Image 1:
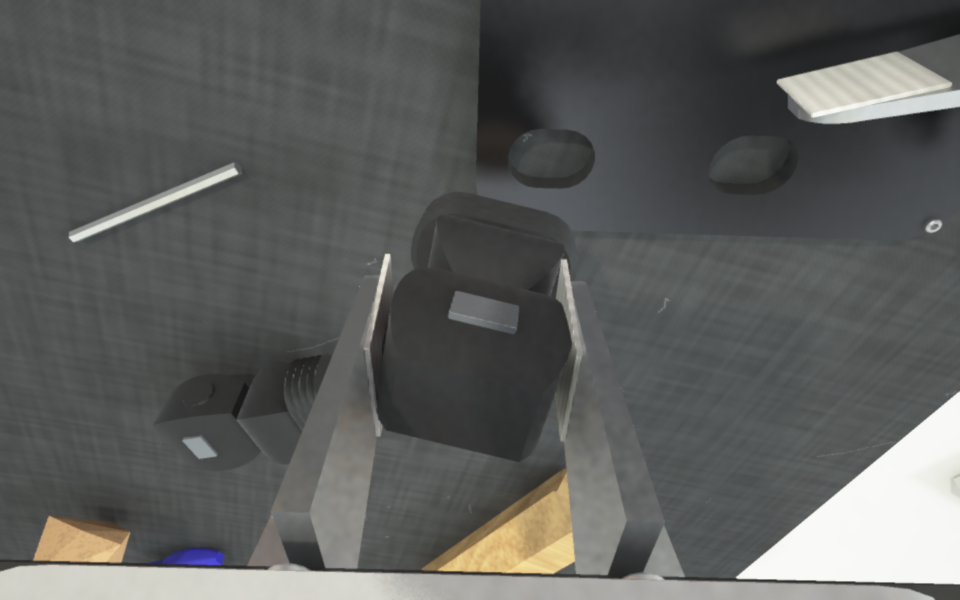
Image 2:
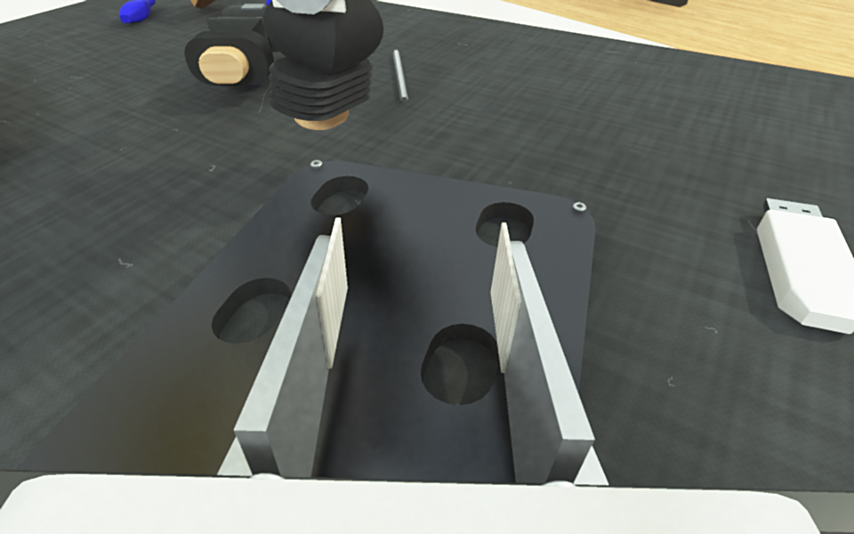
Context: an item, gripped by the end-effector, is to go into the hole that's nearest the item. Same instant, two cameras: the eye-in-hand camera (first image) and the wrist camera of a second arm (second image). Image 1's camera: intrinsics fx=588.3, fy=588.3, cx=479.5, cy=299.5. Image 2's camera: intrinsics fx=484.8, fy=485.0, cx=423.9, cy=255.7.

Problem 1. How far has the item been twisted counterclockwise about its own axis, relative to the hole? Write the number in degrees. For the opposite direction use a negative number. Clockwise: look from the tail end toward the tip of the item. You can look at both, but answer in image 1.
-10
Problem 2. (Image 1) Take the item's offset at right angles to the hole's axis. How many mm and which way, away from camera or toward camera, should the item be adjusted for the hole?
7.7 mm toward the camera.
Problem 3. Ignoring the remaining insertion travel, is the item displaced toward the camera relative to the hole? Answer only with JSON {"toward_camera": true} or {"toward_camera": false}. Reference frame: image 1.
{"toward_camera": false}
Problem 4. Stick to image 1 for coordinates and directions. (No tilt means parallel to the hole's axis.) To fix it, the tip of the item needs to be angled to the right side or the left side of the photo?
It needs to be angled to the left side.
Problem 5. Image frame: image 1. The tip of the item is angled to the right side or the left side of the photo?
It is angled to the right side.
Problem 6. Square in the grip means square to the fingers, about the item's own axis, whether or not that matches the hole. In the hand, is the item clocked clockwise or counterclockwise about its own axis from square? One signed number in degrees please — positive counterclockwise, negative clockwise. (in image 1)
-10
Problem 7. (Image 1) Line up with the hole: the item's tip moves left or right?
Right
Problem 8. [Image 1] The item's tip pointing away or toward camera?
away
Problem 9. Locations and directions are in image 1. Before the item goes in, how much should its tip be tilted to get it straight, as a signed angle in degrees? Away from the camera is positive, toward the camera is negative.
-11°
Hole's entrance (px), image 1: (551, 159)
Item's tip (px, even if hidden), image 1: (499, 232)
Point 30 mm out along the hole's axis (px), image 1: (562, 223)
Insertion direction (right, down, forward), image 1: [0.01, -0.64, 0.77]
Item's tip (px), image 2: (321, 117)
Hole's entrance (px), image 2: (340, 194)
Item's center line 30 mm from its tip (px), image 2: (326, 19)
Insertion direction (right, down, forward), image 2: [0.02, 0.74, 0.67]
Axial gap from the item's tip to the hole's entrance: 19.4 mm
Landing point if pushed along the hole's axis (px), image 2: (330, 169)
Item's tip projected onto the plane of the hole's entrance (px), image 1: (498, 192)
